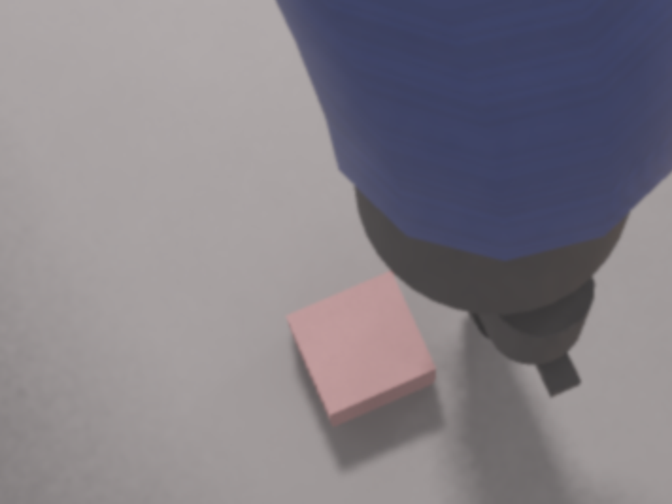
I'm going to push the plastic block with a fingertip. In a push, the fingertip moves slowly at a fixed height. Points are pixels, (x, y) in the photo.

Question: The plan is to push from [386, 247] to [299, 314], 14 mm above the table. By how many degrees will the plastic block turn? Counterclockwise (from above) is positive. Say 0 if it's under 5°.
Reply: 10
